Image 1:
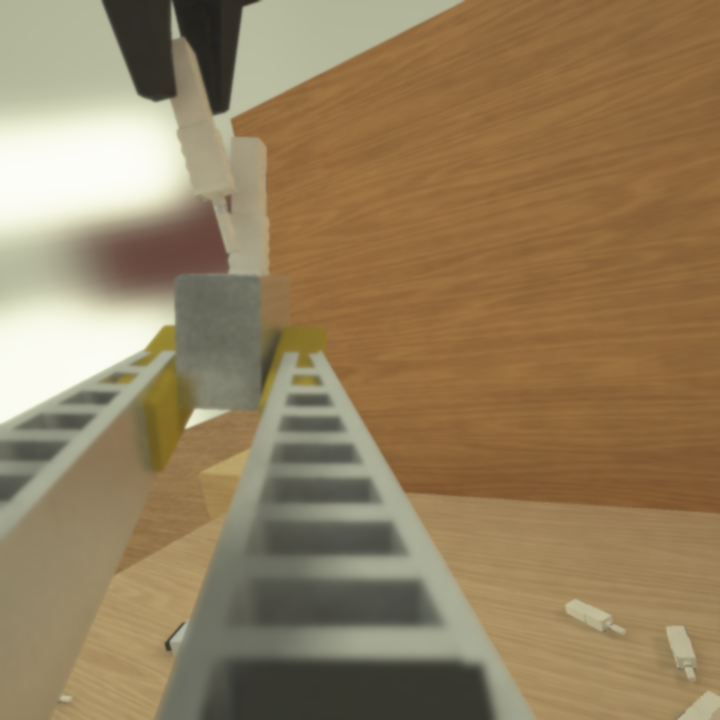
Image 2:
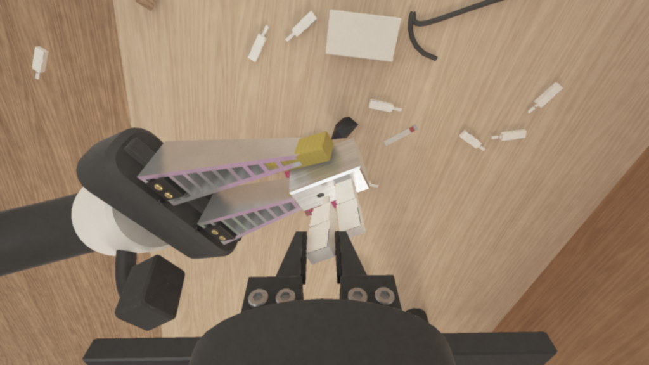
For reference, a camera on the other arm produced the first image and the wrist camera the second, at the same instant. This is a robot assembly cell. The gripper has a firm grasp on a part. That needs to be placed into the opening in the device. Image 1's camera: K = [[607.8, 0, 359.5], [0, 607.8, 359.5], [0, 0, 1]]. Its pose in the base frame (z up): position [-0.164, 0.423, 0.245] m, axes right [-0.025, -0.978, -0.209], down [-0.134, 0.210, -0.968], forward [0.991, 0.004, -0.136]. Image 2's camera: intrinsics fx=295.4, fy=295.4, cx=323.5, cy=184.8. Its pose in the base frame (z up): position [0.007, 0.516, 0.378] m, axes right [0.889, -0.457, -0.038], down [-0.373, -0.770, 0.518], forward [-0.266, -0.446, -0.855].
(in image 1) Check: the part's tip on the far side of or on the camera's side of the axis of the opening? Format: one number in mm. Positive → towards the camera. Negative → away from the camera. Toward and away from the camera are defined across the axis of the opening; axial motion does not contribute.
-3.9
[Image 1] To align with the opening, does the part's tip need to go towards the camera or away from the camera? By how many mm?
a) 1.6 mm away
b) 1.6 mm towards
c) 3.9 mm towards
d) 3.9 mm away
c
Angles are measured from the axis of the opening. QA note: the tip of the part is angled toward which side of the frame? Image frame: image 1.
Right
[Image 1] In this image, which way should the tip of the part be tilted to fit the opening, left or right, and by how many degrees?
Left, 15.7 degrees
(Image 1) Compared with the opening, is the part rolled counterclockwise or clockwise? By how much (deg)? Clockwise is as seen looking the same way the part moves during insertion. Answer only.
3.6° counterclockwise
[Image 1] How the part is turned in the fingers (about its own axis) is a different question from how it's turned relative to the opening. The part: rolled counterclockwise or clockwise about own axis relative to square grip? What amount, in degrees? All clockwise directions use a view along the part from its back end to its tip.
27.6° counterclockwise
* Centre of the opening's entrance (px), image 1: [235, 274]
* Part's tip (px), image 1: [233, 252]
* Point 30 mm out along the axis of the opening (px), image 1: [235, 122]
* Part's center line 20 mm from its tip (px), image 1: [206, 156]
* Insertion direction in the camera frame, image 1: [-0.02, 0.99, 0.14]
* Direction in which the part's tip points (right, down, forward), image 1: [0.25, 0.96, 0.15]
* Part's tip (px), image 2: [326, 197]
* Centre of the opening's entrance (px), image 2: [320, 195]
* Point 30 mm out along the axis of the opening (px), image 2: [324, 243]
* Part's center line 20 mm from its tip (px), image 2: [323, 221]
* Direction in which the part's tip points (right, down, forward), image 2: [0.07, -0.49, 0.87]
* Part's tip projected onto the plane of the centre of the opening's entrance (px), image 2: [326, 191]
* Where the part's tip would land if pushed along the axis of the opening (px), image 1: [233, 274]
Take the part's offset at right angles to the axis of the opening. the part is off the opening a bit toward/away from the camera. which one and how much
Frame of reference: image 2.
toward, 2.6 mm
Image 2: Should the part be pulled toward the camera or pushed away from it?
pushed
